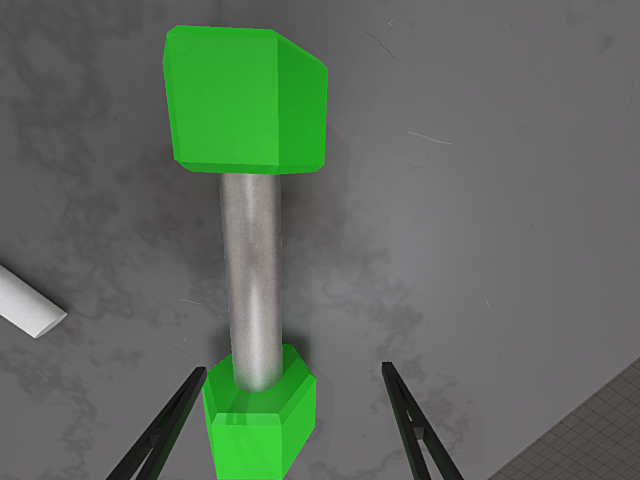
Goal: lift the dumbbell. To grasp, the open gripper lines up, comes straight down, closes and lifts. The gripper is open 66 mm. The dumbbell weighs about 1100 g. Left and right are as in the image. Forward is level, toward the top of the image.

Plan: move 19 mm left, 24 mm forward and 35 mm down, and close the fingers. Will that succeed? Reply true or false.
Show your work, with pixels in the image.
Open fingertips: (189, 275) and (328, 272)
Their height above the table: 19 mm
Way in: clear.
The fingers overlap it by 19 mm from their tips.
Width at the pads: 23 mm
Once gripped, the pads press on it head-on.
Weight: about 1100 g
Center of mass: (254, 283), 2 mm horizontally from the middle of where it's gripped
The pads can hold that.
Answer: true
